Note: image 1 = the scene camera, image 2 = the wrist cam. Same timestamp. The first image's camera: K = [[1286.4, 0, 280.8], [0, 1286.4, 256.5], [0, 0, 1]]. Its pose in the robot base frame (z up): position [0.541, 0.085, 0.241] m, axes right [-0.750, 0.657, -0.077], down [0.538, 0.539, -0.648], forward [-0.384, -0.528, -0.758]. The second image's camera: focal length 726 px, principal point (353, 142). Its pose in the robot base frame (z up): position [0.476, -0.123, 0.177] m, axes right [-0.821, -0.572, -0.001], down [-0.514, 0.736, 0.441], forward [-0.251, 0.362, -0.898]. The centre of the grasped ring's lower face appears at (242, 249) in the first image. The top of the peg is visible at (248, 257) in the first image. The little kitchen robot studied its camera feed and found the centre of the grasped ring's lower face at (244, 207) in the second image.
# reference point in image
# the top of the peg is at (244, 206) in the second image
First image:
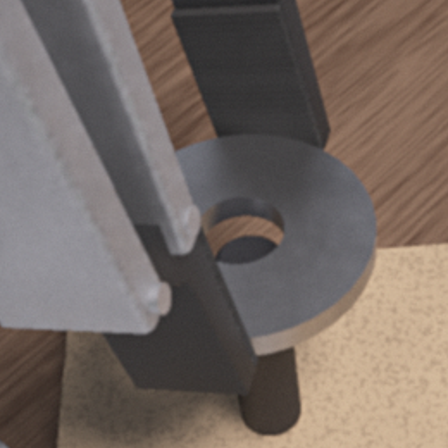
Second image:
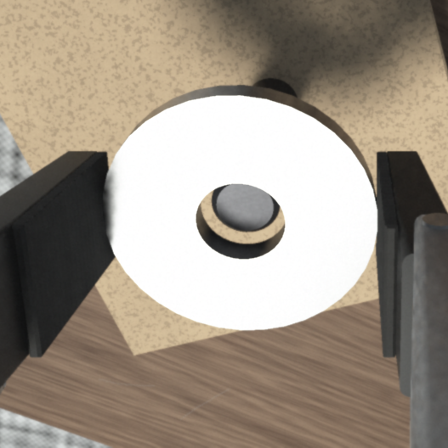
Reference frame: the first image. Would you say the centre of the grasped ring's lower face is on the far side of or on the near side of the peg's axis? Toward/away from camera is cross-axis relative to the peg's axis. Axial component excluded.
far side
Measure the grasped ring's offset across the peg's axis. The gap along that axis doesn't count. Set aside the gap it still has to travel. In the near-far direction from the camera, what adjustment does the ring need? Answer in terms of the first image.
Move it nearer the camera.
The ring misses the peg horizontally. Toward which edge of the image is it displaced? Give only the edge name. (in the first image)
left
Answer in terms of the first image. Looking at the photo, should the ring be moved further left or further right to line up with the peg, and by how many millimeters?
Further right, 0.8 mm
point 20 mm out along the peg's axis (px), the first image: (237, 185)
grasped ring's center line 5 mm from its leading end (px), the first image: (240, 231)
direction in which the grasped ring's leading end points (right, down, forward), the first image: [0.08, 0.65, 0.76]
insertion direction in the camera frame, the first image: [0.08, 0.65, 0.76]
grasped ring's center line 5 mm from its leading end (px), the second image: (241, 220)
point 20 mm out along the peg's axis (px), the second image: (229, 266)
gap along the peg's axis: 1.9 mm
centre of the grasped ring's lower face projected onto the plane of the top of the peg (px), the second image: (245, 202)
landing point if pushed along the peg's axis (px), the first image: (243, 255)
